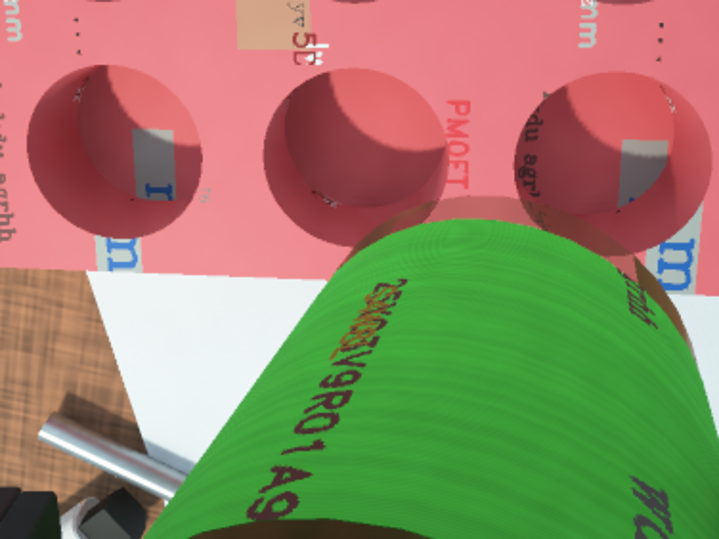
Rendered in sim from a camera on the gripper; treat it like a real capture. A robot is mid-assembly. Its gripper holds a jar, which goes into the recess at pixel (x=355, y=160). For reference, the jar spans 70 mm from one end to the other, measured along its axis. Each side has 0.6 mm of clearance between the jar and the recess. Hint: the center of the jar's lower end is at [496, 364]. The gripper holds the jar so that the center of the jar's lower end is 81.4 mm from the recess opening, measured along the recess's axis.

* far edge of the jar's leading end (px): [478, 505]
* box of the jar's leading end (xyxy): [340, 207, 674, 511]
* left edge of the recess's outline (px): [263, 150]
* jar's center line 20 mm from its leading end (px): [471, 496]
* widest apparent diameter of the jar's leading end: 345 px
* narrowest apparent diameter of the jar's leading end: 292 px
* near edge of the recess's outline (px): [362, 68]
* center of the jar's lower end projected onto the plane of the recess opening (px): [463, 150]
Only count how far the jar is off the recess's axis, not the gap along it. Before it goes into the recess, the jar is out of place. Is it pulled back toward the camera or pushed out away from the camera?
Pulled back
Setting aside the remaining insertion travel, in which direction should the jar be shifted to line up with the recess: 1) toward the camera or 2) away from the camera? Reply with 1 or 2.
2
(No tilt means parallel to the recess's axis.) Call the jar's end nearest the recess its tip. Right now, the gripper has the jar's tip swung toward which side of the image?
Right
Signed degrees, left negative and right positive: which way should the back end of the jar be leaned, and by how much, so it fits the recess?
+11°
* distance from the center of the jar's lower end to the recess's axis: 23.6 mm
